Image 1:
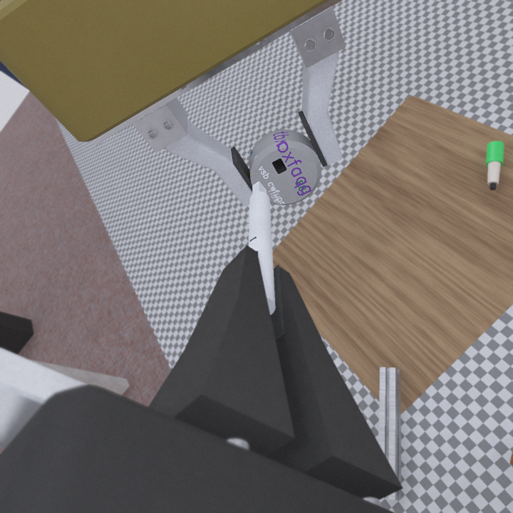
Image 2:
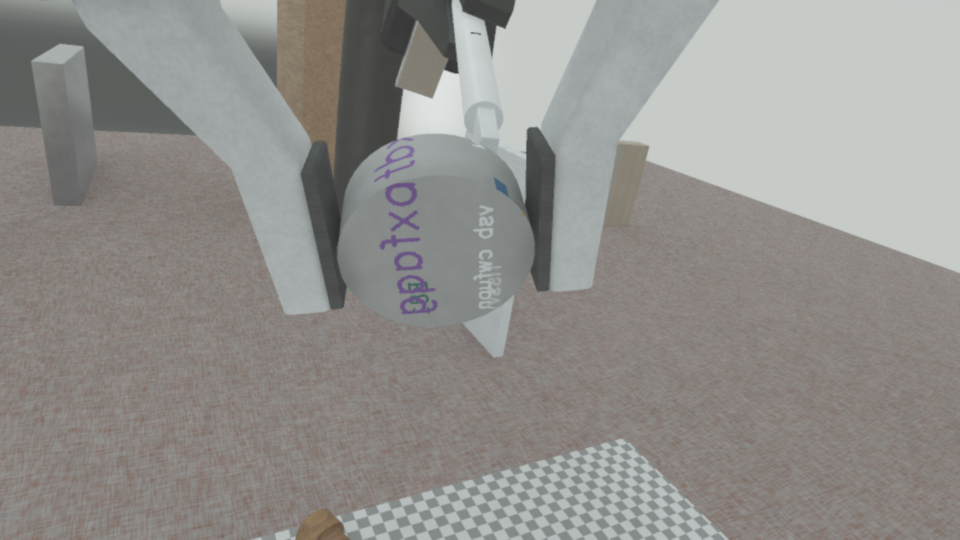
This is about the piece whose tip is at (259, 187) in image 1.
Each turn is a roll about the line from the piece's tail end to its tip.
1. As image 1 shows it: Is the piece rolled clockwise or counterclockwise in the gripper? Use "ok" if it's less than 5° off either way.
Clockwise
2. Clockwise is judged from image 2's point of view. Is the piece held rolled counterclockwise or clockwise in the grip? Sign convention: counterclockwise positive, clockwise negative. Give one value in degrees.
13
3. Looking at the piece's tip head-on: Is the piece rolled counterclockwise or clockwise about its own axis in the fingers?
Counterclockwise
